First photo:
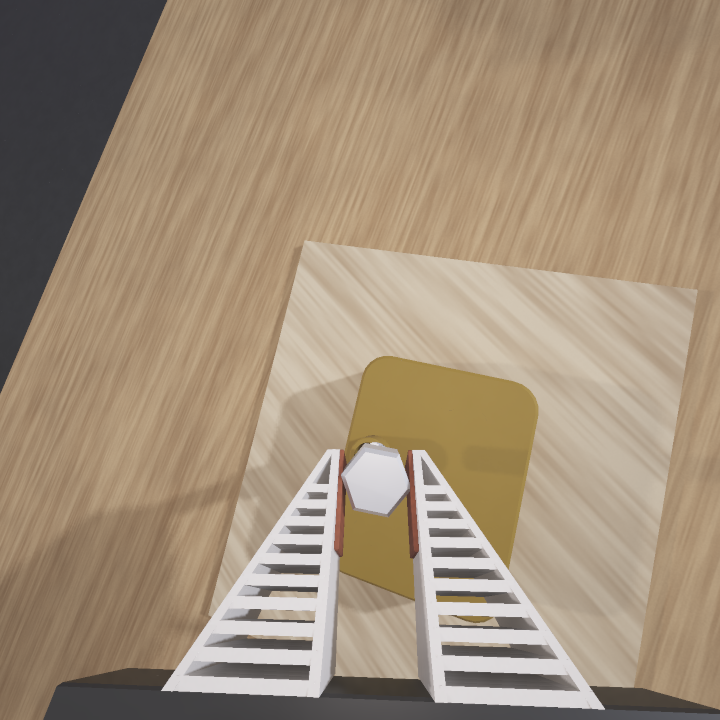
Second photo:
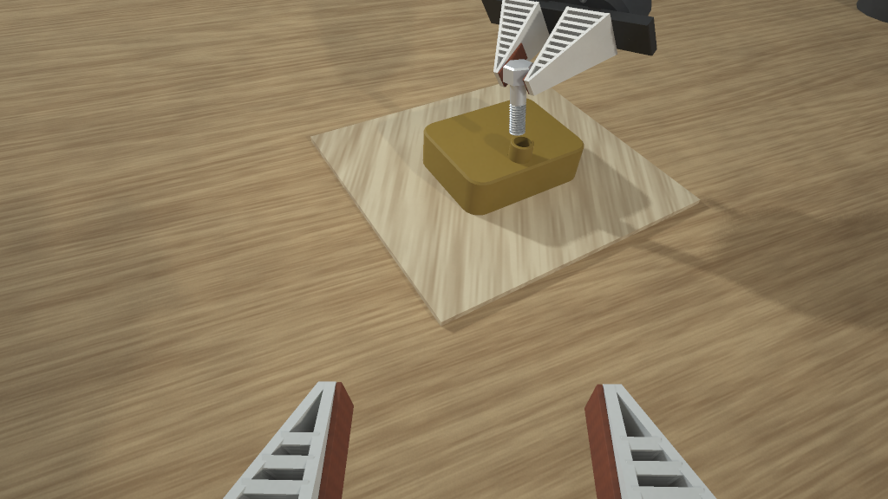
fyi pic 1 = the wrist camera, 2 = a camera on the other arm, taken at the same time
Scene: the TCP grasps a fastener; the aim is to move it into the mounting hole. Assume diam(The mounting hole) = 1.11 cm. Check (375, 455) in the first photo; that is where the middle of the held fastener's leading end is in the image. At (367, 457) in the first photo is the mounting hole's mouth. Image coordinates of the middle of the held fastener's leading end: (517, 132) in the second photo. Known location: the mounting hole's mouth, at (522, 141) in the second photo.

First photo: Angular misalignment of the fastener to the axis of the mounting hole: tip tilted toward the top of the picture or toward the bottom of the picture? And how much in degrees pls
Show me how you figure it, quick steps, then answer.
Tip at (375, 455)
30 mm back along its center line: (376, 472)
If it were straight, that would be at (355, 469)
The difference has a component of 2.0 px toward the bottom of the picture
At about 3.64 px/mm, that's 2.0 / 3.64 = 0.5 mm
Its rear end leans asin(0.5 / 30) = 1° that way, so its tip points toward the top of the picture
So: up, 1°
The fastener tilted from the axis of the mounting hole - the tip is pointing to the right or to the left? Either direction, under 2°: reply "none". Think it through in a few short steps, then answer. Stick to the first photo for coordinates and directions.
Tip at (375, 455)
30 mm back along its center line: (376, 472)
If it were straight, that would be at (355, 469)
The difference has a component of 19.6 px to the right
At about 3.43 px/mm, that's 19.6 / 3.43 = 5.7 mm
Its rear end leans asin(5.7 / 30) = 11° that way, so its tip points to the left
So: left
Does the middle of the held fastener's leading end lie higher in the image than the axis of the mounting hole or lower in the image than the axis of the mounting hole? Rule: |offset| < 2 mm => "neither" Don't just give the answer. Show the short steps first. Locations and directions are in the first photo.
Tip at (375, 455), mounting hole at (367, 457)
Gap along the axis ≈ 5.4 mm
Pushed straight in, it lands at (378, 453)
Its miss has a component of 3.7 px toward the top of the picture
Scale that way ≈ 2.67 px/mm
Offset = 3.7 / 2.67 = 1.4 mm
So: neither
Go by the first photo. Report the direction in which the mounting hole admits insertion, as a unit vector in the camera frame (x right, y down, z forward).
[0.24, 0.13, 0.96]
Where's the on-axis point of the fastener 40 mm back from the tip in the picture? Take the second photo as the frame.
(518, 68)
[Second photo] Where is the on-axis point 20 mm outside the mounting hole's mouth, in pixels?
(528, 114)
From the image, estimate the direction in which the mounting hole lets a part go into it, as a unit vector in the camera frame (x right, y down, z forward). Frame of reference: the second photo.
[-0.05, 0.67, 0.74]
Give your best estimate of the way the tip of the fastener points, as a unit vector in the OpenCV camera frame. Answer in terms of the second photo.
[0.07, 0.77, 0.63]
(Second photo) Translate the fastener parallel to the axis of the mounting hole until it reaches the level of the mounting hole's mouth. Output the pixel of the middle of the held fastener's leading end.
(515, 139)
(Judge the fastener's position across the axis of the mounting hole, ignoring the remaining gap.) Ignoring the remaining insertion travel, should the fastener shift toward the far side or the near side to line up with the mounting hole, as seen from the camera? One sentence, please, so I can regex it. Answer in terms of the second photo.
It should shift toward the near side.
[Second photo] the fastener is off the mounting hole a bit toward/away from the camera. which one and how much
away, 1.2 mm
